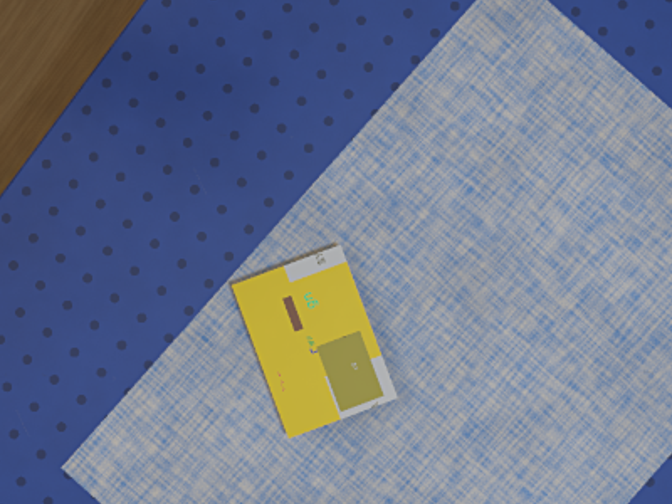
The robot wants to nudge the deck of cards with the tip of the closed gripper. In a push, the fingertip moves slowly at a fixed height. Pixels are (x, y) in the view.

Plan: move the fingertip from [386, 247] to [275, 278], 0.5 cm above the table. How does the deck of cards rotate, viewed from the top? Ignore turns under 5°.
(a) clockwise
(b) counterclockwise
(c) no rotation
b
